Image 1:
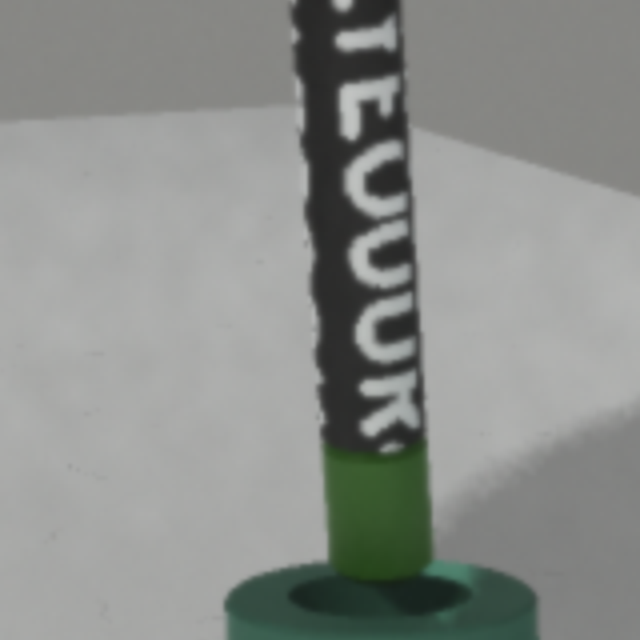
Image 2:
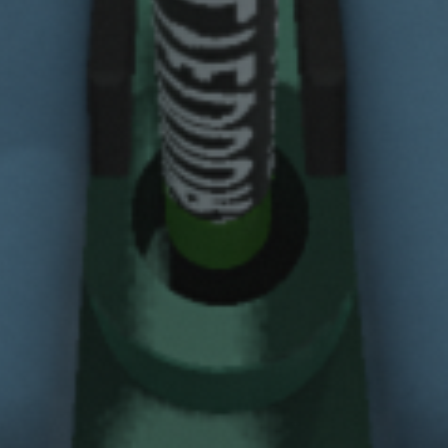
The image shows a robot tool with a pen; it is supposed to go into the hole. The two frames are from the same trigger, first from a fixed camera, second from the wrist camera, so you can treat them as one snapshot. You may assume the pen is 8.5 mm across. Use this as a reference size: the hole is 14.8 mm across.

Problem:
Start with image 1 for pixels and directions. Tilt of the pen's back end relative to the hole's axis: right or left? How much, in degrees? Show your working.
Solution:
Bottom at (382, 569)
30 mm back along its center line: (359, 215)
If it were straight, that would be at (369, 200)
The difference has a component of 10.5 px left
At about 12.79 px/mm, that's 10.5 / 12.79 = 0.8 mm
Its back end leans asin(0.8 / 30) = 2° that way, so its bottom points right
Final answer: left, 2°
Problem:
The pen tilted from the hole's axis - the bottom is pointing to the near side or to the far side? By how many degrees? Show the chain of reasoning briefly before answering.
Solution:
If it were straight, the pen would be seen about 76° from end-on
It's seen about 66° from end-on
Its back end leans 76 - 66 = 10° to the near side, so its bottom points to the far side
Final answer: far side, 10°
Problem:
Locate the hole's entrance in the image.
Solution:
(379, 594)
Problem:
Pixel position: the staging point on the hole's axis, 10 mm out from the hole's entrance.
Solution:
(375, 471)
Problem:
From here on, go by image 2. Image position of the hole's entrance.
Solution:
(220, 214)
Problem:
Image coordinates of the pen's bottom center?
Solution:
(218, 222)
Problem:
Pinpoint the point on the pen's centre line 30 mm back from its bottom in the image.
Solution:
(216, 75)
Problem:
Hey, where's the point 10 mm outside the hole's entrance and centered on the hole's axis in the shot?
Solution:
(219, 192)
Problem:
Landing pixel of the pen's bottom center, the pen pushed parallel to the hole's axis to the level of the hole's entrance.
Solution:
(218, 225)
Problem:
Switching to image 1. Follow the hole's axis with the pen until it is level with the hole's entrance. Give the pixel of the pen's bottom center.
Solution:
(383, 591)
